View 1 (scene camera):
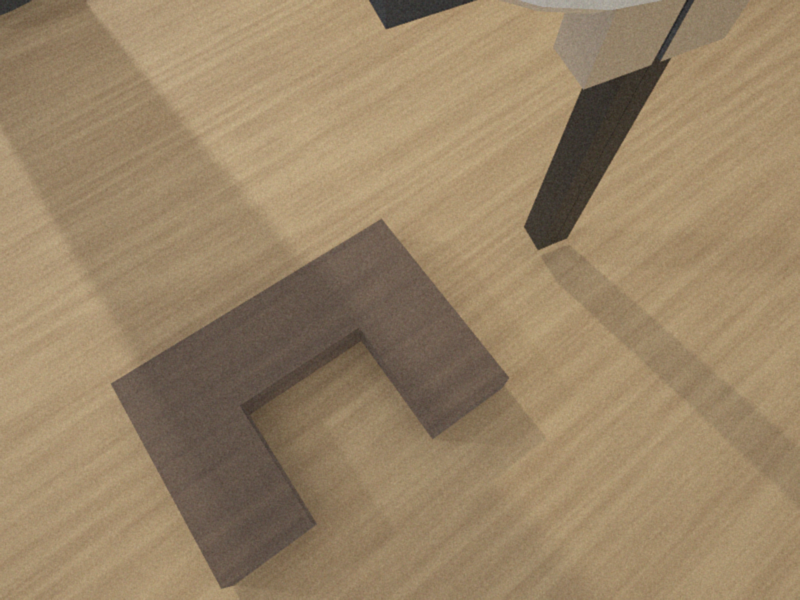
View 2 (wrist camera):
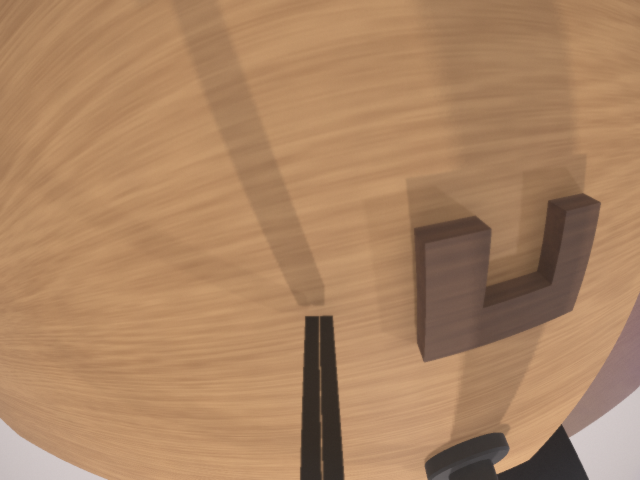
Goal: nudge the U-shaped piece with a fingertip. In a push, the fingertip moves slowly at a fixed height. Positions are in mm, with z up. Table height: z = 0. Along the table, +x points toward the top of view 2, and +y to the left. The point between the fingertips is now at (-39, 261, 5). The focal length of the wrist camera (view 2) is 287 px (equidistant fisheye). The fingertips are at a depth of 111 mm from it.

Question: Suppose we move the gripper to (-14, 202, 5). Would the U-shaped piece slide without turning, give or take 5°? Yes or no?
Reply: No

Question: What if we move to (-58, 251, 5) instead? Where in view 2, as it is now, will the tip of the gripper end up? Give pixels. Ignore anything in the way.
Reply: (343, 353)
